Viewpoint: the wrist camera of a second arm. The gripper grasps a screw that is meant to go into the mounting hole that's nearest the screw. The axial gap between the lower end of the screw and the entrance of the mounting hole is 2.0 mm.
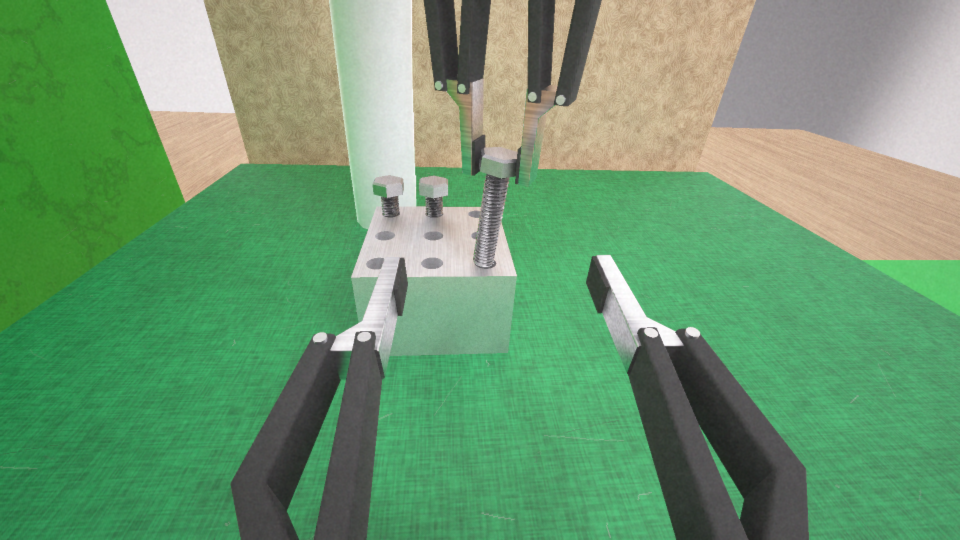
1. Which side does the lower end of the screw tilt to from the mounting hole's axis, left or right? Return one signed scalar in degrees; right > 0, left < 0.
-5.4

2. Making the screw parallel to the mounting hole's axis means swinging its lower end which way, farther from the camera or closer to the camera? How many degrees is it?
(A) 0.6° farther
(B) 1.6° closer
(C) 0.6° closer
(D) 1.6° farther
B

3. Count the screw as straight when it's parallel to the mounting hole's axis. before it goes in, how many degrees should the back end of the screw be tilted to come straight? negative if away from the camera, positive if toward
-1.6°

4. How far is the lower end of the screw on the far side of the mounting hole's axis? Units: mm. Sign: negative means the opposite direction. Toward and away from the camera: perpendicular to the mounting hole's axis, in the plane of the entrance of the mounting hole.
-1.4

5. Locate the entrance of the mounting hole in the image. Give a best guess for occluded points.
(485, 262)

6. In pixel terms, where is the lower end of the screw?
(483, 261)

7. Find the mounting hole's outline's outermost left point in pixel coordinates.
(474, 262)

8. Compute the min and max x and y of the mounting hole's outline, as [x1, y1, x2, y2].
[474, 257, 496, 268]

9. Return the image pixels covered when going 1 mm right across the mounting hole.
1.3

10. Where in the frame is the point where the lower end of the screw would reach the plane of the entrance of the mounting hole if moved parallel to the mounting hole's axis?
(482, 263)

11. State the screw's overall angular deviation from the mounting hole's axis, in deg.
5.7
